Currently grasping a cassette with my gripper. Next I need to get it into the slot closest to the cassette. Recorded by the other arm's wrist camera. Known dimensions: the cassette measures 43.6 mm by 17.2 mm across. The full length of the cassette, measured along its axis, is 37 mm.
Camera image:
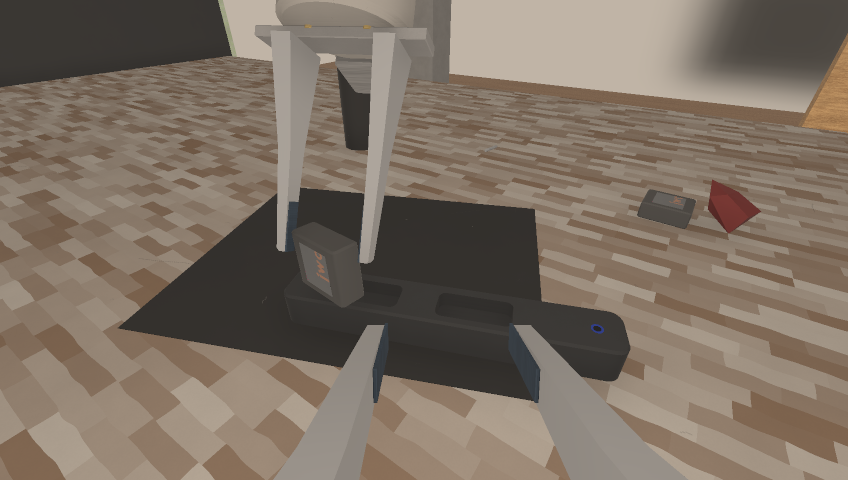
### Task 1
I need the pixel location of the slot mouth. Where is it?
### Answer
[365, 291]

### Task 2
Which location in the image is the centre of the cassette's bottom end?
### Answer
[332, 288]

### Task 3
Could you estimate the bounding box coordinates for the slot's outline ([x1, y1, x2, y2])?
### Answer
[325, 276, 404, 307]

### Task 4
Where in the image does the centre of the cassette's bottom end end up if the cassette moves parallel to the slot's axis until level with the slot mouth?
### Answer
[335, 305]

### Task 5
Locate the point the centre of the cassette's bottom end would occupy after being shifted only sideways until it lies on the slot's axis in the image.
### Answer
[363, 275]

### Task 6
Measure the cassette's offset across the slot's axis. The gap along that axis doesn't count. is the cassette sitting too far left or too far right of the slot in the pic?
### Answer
too far left

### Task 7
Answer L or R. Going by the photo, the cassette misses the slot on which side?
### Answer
L

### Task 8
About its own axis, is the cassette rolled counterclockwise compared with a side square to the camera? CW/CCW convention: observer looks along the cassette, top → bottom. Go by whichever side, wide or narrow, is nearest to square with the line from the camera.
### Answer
yes

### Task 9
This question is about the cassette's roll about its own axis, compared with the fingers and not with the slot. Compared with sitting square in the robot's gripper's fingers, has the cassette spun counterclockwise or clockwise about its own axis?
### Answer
clockwise

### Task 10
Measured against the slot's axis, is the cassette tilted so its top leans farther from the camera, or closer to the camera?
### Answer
farther

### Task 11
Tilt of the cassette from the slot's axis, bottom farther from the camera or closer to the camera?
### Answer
closer

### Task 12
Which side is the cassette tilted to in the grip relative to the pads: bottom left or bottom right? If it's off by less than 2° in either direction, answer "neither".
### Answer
right

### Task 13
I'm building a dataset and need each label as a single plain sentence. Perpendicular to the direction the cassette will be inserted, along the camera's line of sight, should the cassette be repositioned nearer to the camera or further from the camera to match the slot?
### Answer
It should be repositioned further from the camera.

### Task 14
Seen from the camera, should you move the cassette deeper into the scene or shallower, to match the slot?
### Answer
Deeper

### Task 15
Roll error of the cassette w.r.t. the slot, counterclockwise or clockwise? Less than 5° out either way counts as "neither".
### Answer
clockwise

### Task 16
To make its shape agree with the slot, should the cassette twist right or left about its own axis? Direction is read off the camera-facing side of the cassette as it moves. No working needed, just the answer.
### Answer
right
